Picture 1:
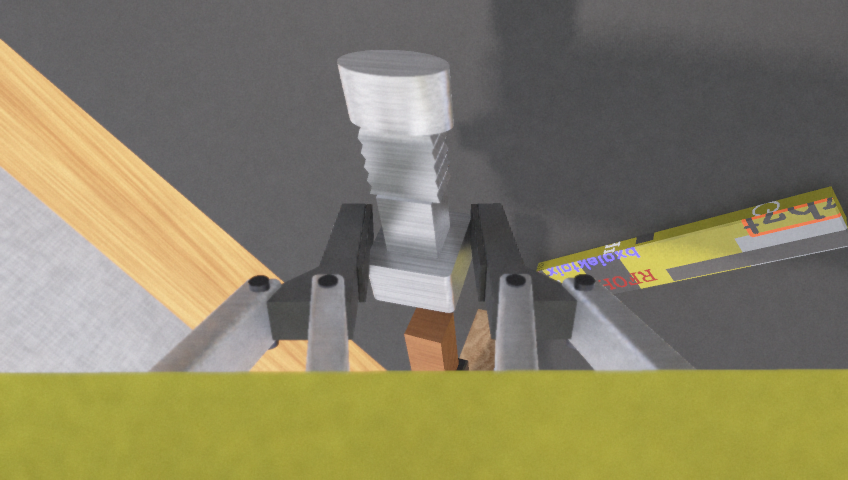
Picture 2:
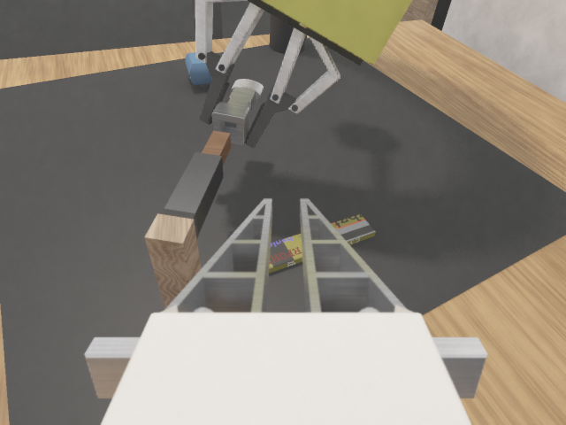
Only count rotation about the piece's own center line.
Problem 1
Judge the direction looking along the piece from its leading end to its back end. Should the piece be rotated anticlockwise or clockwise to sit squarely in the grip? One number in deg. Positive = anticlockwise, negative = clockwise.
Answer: -17.2
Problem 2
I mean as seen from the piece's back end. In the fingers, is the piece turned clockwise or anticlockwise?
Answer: Clockwise
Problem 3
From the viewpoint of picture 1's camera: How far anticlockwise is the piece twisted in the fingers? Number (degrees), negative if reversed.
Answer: -17.2
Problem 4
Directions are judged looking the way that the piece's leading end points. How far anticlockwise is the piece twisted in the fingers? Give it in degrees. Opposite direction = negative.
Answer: -17.2
